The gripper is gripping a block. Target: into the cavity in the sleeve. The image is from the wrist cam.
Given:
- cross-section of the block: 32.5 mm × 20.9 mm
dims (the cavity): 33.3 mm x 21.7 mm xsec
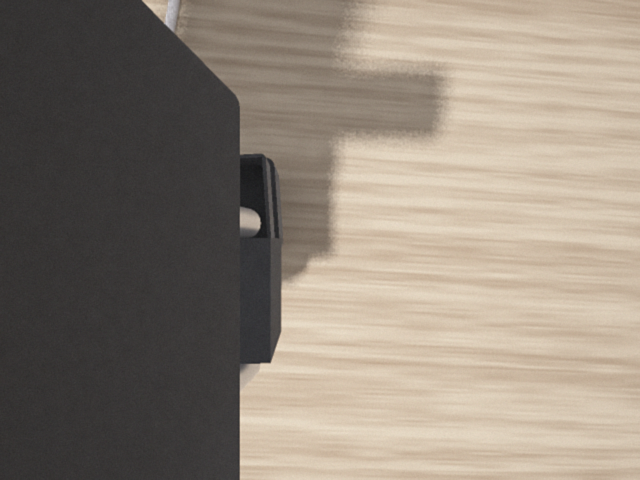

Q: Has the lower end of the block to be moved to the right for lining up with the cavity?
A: No
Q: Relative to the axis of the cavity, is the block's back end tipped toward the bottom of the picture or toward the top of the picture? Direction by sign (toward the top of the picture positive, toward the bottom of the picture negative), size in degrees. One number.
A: 1.5
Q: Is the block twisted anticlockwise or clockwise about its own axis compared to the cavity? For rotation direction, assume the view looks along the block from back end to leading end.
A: Clockwise
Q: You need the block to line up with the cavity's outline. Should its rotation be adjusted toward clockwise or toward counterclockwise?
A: It should be adjusted toward counterclockwise.
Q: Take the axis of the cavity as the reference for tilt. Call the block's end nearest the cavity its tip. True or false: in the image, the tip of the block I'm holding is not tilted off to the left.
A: True
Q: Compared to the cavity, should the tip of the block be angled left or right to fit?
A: Left.
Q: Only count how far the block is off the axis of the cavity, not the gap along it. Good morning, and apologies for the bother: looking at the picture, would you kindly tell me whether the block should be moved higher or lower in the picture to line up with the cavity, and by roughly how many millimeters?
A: Higher, by 28.8 mm
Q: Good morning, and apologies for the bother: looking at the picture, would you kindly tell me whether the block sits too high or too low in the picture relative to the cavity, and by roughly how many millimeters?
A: Too low, by 28.8 mm
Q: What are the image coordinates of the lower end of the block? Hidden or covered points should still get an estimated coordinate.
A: (252, 284)
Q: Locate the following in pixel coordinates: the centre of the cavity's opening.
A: (235, 203)
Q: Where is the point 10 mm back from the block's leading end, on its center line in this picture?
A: (246, 288)
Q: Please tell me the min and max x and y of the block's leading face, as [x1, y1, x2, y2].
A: [222, 238, 281, 330]
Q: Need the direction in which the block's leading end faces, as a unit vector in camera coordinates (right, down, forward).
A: [-0.02, 0.00, 1.00]
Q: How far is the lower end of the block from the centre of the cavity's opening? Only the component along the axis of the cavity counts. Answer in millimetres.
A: Can't tell exactly from nearly end-on: about 0 to 12 mm. A side view would help.
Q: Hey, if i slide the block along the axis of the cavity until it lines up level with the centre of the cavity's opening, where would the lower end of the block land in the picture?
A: (254, 281)
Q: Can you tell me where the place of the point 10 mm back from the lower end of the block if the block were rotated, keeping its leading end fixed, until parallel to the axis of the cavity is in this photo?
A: (247, 289)
